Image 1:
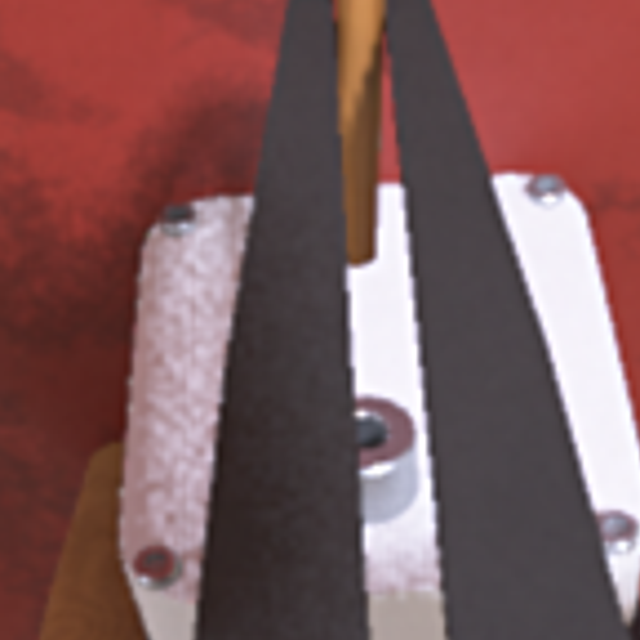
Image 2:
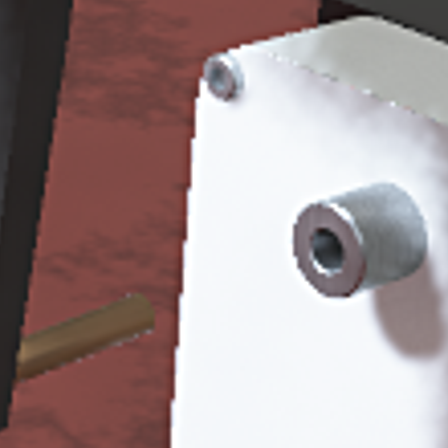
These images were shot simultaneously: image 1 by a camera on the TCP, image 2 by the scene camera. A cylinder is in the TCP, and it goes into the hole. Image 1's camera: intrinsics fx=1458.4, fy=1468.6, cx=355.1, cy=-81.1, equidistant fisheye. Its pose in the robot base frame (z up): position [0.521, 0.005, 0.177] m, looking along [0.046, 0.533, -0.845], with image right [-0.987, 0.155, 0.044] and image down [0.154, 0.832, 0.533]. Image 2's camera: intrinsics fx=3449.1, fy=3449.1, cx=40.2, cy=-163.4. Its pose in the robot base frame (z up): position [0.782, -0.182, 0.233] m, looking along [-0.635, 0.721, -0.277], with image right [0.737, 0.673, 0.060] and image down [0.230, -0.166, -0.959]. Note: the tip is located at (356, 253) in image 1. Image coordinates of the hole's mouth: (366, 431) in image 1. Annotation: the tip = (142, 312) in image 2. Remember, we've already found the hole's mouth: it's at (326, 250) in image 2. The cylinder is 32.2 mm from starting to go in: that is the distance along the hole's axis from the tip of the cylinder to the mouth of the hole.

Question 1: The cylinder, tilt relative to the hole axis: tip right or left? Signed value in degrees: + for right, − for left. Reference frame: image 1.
-5
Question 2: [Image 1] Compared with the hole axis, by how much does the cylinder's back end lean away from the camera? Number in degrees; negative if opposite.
+6
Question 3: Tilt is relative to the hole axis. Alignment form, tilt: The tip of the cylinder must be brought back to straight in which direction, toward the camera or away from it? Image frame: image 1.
The tip must be brought back 6° away from the camera.
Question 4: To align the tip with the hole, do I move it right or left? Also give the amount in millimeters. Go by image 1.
left, 1 mm
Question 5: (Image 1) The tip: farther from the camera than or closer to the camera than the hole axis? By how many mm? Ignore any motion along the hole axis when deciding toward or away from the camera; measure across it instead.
farther, 1 mm
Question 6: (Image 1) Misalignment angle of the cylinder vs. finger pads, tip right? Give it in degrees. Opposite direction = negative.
-5
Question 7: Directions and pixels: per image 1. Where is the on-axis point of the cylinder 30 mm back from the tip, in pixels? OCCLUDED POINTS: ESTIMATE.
(360, 25)
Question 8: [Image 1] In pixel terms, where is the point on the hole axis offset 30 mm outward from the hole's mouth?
(350, 272)
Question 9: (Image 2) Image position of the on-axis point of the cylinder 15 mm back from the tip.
(46, 350)
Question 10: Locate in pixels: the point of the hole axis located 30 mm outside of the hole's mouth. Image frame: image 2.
(160, 305)
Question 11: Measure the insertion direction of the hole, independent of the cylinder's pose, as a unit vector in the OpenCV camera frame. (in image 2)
[0.74, -0.14, 0.66]
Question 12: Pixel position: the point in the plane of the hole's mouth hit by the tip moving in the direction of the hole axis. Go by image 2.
(321, 254)
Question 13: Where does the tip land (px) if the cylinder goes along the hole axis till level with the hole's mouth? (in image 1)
(372, 426)
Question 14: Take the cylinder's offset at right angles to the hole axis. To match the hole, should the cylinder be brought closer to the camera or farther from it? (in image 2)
Closer
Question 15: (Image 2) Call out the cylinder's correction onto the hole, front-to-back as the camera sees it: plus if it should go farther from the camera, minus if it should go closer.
-1 mm
